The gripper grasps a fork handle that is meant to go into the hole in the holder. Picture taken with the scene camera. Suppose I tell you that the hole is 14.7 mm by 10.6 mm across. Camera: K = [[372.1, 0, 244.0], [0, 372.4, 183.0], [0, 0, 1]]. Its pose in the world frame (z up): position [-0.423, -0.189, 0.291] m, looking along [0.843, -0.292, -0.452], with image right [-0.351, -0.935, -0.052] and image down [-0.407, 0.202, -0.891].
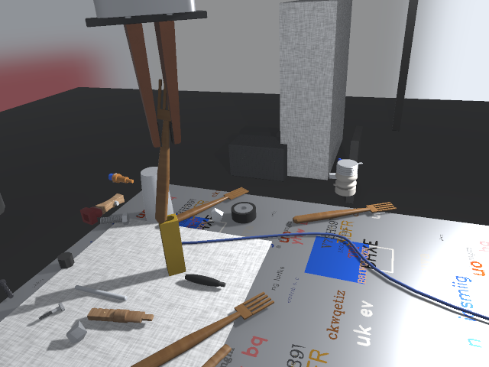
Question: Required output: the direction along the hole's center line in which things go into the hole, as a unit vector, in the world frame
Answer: [0.00, 0.00, -1.00]
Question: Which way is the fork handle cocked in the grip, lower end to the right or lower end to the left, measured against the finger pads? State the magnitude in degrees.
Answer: 11 degrees left
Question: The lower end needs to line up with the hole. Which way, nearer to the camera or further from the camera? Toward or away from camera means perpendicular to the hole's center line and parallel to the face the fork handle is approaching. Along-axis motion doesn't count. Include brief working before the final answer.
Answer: Lower end at (160, 221), hole at (167, 218)
Gap along the axis ≈ 0.9 mm
Pushed straight in, it lands at (160, 222)
Its miss has a component of 2.5 px nearer to the camera
Scale that way ≈ 0.47 px/mm
Offset = 2.5 / 0.47 = 5.3 mm
So: further
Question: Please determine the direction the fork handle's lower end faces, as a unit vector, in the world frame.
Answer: [0.00, 0.20, -0.98]
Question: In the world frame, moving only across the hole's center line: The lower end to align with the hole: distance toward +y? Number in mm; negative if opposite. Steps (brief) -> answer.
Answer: Move to the right ≈ 7.8 mm, along [-0.08, -1.00, 0.00]
Move further from the camera ≈ 5.3 mm, along [1.00, -0.08, 0.00]
y: 7.8 × -1.0 + 5.3 × -0.08 = -8.2 mm
So: -8.2
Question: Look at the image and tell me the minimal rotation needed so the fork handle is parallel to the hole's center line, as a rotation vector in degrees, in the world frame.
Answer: [-11, 0, 0]
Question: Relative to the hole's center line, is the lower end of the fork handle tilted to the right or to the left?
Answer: left
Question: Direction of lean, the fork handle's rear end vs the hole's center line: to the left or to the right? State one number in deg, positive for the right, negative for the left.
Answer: 11
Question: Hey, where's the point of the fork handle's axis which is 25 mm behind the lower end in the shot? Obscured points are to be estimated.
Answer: (161, 201)
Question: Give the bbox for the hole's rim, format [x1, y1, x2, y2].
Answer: [161, 215, 174, 221]
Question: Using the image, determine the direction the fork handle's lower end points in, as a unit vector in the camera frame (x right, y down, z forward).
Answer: [-0.13, 0.91, 0.39]
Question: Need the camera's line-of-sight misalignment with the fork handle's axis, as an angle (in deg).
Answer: 60
